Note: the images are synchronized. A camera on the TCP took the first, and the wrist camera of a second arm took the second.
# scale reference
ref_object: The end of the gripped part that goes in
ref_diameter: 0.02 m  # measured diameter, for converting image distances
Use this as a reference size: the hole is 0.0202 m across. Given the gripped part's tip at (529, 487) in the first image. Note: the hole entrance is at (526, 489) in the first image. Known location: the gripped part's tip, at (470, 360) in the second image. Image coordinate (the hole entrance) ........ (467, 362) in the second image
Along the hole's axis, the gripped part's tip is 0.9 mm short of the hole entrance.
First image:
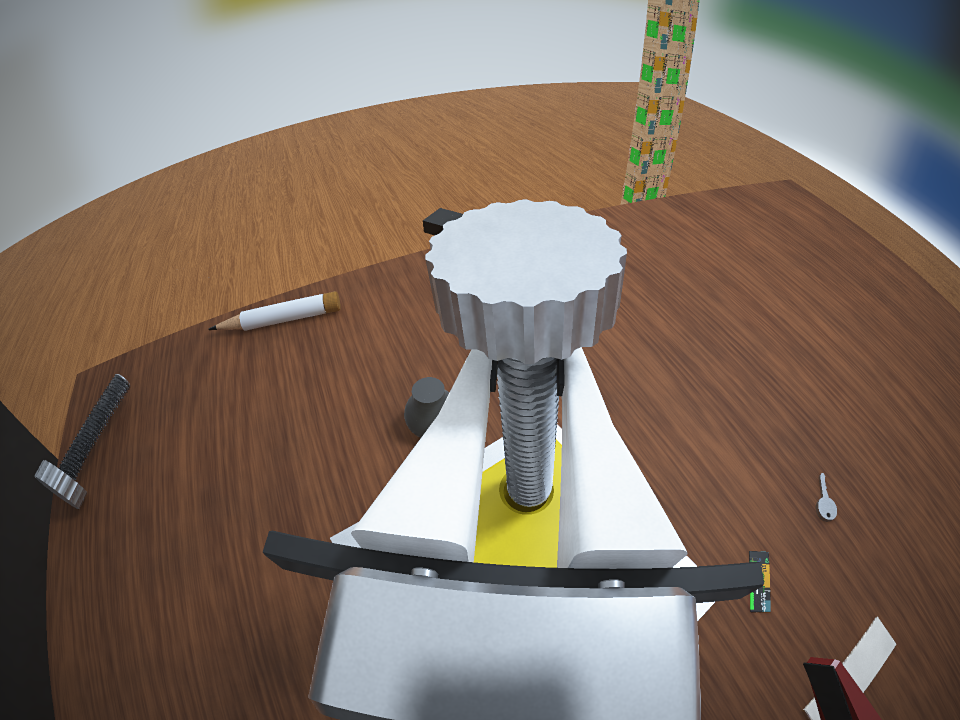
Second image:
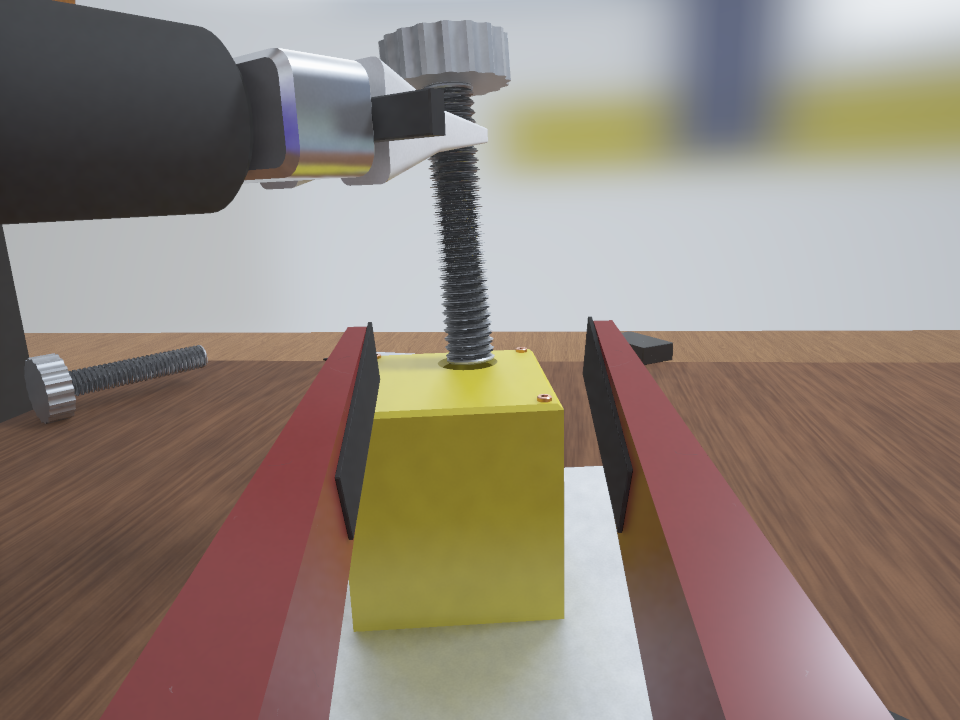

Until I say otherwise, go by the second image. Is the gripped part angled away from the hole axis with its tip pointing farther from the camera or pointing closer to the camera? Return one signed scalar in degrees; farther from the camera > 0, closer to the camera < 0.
-4
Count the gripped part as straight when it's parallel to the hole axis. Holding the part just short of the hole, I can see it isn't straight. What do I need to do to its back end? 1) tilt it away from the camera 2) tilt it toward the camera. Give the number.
2
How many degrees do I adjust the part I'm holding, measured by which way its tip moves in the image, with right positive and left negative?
-3°
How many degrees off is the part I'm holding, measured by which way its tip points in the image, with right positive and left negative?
3°
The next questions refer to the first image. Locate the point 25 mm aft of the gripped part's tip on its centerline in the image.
(529, 458)
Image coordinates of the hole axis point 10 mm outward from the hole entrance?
(528, 479)
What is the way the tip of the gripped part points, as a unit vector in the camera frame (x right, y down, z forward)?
[0.09, 0.69, 0.72]
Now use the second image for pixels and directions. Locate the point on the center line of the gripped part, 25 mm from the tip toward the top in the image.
(465, 298)
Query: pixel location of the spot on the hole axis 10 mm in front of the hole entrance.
(466, 338)
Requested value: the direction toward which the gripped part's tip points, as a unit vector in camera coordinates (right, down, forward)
[0.08, 0.98, 0.18]
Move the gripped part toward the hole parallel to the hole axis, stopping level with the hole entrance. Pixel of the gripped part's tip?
(470, 362)
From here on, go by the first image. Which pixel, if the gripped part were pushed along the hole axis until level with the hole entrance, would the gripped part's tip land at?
(529, 488)
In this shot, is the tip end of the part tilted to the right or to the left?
It's tilted to the right.
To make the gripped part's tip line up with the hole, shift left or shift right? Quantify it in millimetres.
1 mm left
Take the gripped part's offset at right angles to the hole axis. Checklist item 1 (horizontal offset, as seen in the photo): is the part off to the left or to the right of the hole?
Right
